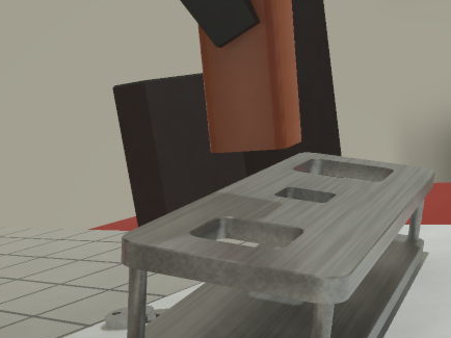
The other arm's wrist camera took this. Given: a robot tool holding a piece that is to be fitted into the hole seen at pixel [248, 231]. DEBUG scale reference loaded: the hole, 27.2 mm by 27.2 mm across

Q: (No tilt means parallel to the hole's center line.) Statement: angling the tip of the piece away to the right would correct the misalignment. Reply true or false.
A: false
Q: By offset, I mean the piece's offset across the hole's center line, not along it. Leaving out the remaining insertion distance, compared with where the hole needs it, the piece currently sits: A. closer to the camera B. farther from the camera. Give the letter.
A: B
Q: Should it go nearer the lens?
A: Yes
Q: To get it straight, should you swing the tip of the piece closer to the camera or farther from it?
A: farther
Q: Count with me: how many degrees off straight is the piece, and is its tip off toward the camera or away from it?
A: 4 degrees, toward the camera.
